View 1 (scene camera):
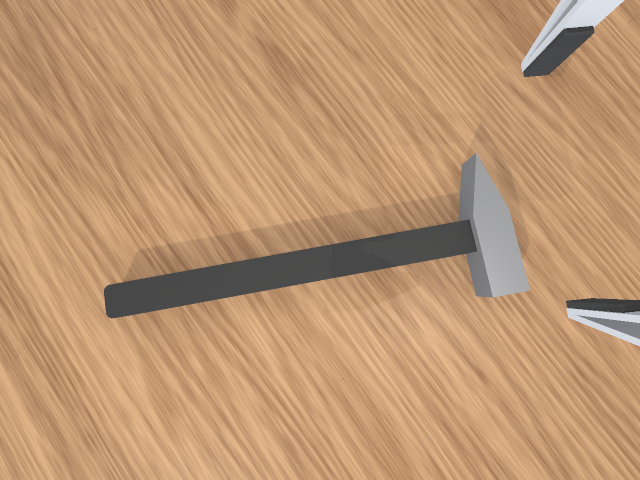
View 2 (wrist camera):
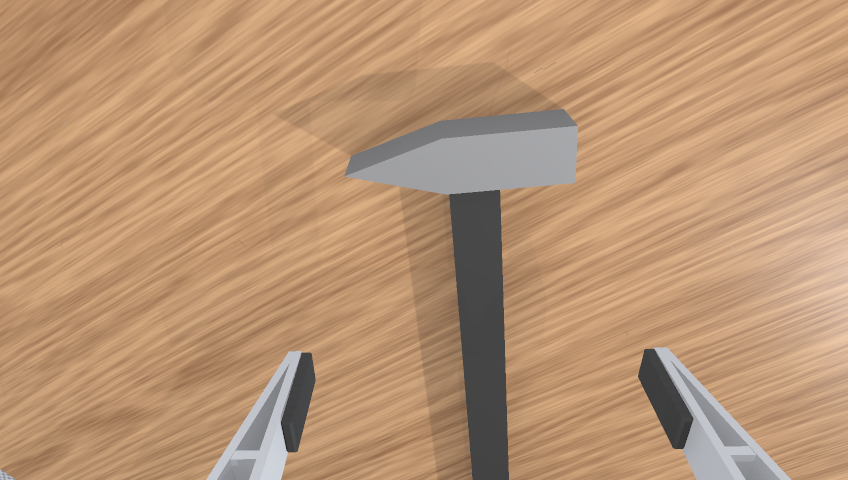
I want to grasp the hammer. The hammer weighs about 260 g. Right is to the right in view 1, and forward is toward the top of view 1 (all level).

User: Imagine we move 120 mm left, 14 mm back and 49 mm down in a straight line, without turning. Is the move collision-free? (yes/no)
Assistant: yes
